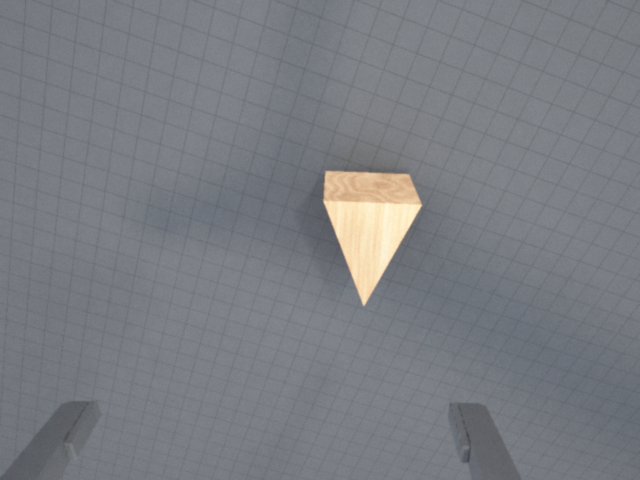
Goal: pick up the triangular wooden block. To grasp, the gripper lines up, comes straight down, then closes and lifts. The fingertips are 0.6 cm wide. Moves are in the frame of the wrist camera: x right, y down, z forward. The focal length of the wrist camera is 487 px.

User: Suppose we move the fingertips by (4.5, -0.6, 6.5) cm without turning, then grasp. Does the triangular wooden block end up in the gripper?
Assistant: No

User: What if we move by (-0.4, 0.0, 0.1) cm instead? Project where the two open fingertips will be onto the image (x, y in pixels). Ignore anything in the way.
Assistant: (86, 405) and (430, 407)

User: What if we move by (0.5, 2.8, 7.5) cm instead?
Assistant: (192, 411) and (413, 412)

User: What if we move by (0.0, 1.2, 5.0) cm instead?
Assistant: (160, 393) and (412, 394)

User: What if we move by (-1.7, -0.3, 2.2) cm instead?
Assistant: (77, 375) and (373, 376)
